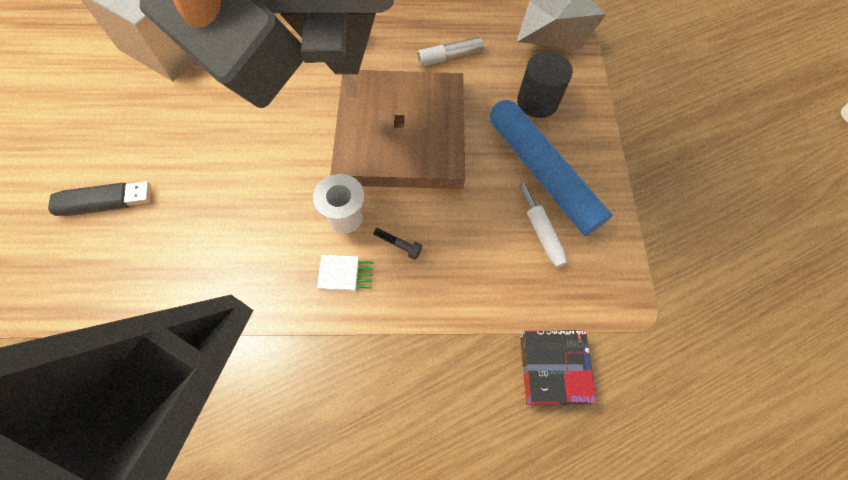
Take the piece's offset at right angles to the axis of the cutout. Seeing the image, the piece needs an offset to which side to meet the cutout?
The right
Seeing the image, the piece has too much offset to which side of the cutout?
The left
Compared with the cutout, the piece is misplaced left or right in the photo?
Left
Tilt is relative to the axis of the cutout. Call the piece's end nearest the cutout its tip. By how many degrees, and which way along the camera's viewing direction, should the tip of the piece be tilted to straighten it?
11° toward the camera
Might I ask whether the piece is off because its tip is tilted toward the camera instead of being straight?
No
